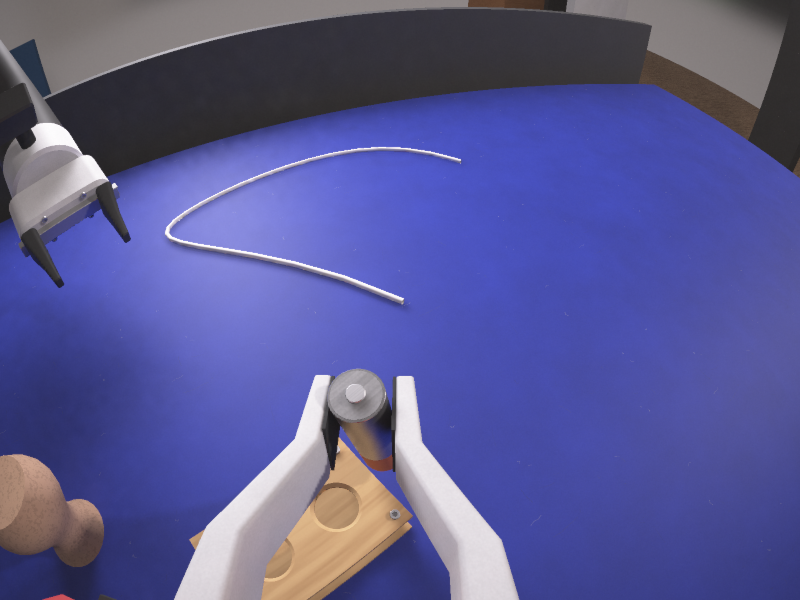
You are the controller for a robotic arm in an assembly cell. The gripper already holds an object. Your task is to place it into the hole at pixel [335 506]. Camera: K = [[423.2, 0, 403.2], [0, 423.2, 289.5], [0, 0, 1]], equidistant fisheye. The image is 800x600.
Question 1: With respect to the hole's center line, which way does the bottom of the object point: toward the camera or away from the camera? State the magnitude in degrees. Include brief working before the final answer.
Bottom at (383, 451)
50 mm back along its center line: (364, 412)
If it were straight, that would be at (376, 397)
The difference has a component of 10.0 px toward the camera
At about 2.59 px/mm, that's 10.0 / 2.59 = 3.9 mm
Its top leans asin(3.9 / 50) = 4° that way, so its bottom points away from the camera
=> away, 4°

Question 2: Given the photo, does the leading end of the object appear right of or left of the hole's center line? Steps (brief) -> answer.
Bottom at (383, 451), hole at (335, 506)
Gap along the axis ≈ 8.4 mm
Pushed straight in, it lands at (383, 458)
Its miss has a component of 60.0 px right
Scale that way ≈ 2.23 px/mm
Offset = 60.0 / 2.23 = 26.9 mm
=> right

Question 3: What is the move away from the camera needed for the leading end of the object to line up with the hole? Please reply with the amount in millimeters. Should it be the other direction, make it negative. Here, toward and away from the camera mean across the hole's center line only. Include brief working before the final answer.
Bottom at (383, 451), hole at (335, 506)
Gap along the axis ≈ 8.4 mm
Pushed straight in, it lands at (383, 458)
Its miss has a component of 34.3 px away from the camera
Scale that way ≈ 2.07 px/mm
Offset = 34.3 / 2.07 = 16.6 mm
=> -16.6

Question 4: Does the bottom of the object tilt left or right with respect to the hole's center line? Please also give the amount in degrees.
right, 7°

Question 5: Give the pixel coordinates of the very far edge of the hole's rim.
(330, 486)

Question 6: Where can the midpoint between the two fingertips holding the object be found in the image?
(365, 398)

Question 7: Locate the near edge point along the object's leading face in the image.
(389, 470)

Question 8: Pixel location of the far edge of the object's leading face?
(376, 433)

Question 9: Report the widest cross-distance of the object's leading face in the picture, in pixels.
41 px

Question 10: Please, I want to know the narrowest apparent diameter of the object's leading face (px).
39 px

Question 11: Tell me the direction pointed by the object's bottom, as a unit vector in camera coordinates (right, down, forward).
[0.08, 0.61, 0.79]

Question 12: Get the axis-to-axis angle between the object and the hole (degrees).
8°

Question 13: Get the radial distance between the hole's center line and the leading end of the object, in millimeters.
31.6 mm
